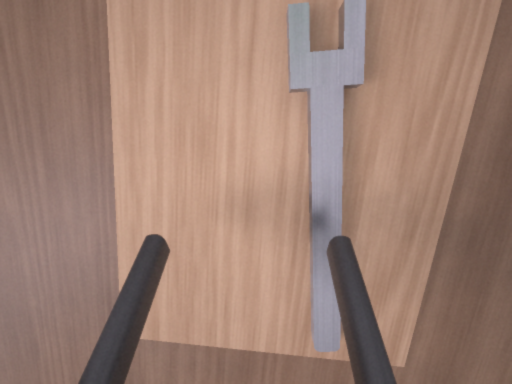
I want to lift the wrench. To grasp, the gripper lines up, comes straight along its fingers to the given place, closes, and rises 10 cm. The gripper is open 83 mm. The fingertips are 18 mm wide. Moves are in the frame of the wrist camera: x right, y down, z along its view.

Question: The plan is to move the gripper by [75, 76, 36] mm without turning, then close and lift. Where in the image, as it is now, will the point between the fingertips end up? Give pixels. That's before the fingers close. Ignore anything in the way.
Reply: [360, 345]

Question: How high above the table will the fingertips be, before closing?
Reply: 11 mm

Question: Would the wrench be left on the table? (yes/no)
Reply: yes
